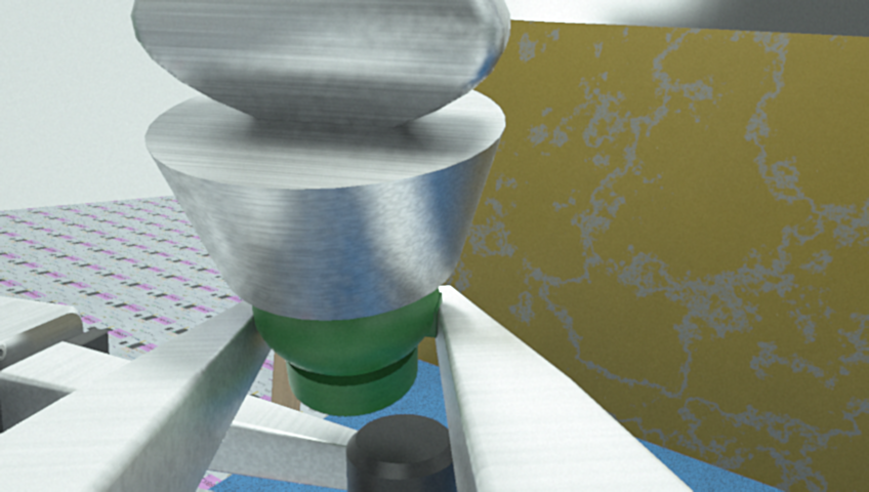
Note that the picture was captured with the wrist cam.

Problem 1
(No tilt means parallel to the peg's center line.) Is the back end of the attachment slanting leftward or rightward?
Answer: It slants leftward.
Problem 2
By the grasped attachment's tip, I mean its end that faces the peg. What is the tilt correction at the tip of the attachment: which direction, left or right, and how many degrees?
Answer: Left, 1.9°
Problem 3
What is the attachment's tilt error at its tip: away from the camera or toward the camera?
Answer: The tip is off by 18.0° away from the camera.
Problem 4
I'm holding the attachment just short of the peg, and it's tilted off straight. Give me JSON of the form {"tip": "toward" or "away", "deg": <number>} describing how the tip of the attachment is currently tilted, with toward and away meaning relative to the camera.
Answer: {"tip": "away", "deg": 18.0}
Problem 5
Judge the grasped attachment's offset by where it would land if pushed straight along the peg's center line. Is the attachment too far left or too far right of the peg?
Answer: left
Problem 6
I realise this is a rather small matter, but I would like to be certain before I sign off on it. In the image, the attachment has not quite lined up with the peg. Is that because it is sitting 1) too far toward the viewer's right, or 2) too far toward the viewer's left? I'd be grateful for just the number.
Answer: 2
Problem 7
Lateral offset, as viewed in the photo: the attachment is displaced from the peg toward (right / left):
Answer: Left
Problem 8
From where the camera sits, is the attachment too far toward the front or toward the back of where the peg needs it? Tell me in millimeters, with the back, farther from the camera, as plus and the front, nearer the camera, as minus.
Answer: +9 mm
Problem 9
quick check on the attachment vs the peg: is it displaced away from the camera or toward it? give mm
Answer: away from the camera, 9 mm
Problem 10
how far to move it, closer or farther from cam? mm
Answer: closer, 9 mm
